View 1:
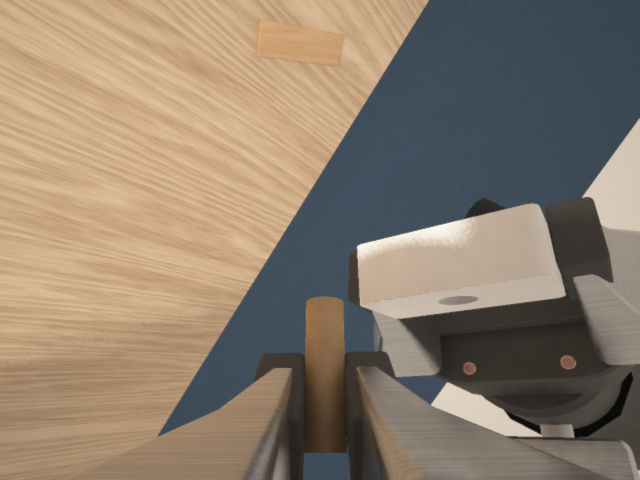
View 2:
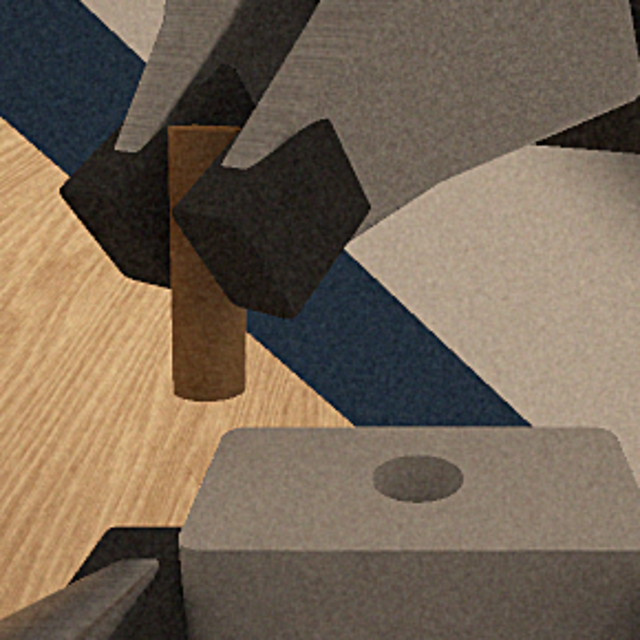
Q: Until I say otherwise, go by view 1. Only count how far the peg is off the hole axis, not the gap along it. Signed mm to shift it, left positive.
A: -34 mm
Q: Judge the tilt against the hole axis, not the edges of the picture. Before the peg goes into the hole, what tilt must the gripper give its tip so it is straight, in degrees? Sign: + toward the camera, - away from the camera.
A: +6°
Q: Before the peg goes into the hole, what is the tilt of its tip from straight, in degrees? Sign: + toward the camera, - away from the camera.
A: -6°
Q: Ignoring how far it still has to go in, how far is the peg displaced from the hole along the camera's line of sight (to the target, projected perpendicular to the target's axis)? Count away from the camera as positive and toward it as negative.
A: -9 mm
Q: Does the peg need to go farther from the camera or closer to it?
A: Farther from the camera, by 9 mm.
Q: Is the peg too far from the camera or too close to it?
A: Too close to the camera, by 9 mm.
